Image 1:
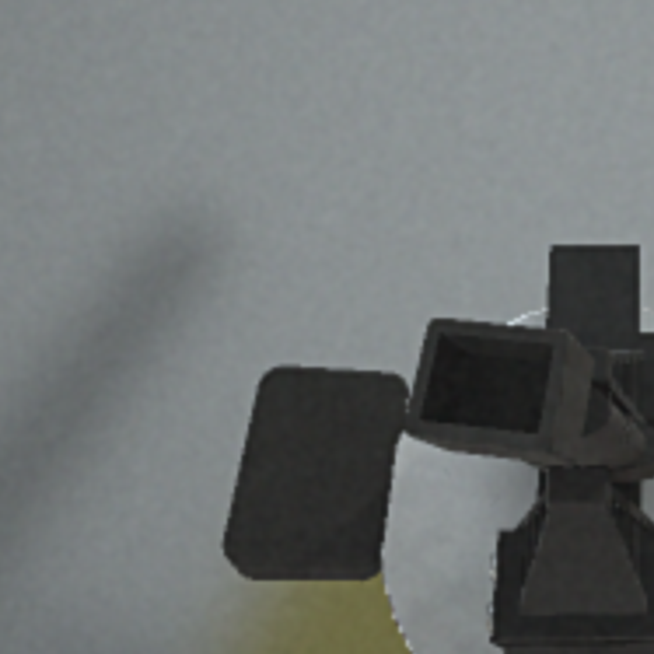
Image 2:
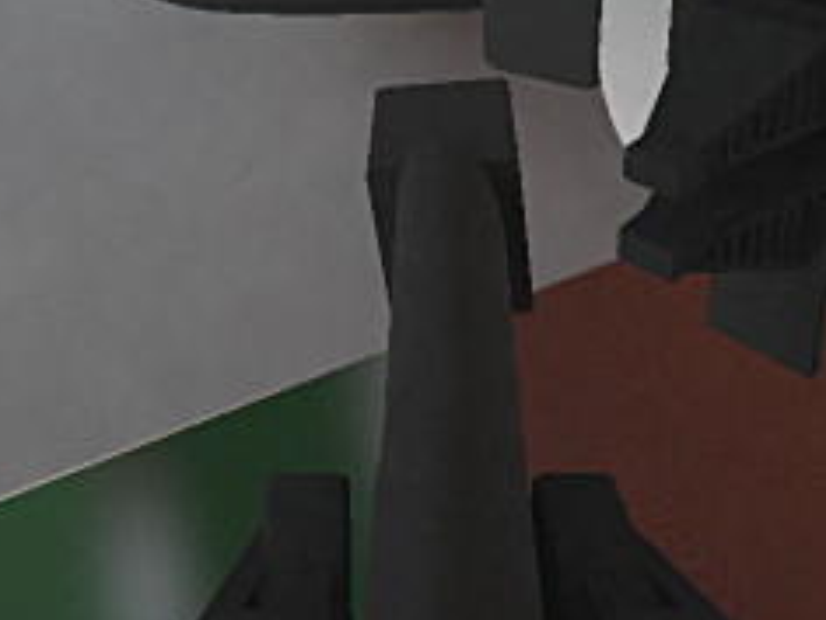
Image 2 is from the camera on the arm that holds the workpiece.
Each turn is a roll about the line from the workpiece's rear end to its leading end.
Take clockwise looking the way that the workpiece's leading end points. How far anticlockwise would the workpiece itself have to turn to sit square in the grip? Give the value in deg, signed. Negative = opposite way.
-9
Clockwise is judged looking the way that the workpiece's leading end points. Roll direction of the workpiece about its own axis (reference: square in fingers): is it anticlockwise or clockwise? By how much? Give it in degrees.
9 degrees anticlockwise
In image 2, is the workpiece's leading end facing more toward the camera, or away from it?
away
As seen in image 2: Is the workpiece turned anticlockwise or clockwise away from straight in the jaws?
anticlockwise
